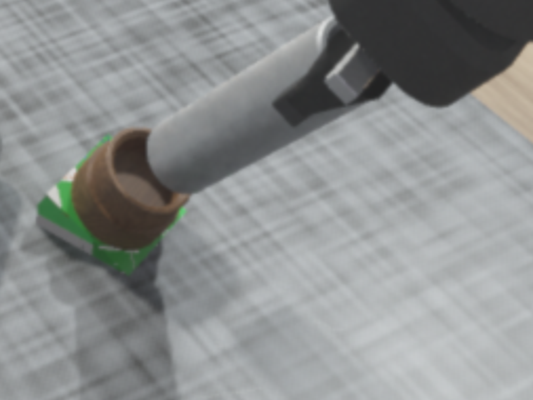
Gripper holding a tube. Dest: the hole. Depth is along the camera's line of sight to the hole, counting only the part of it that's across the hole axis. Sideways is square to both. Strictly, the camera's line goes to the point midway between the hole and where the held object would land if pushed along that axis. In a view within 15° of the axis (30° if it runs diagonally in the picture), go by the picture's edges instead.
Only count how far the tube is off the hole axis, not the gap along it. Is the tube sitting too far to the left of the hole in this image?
No
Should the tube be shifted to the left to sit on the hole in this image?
Yes
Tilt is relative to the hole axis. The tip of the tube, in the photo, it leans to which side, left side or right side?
left
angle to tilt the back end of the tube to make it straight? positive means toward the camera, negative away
-5°
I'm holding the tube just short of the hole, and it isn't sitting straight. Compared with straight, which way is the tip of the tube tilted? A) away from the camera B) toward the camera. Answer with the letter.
A
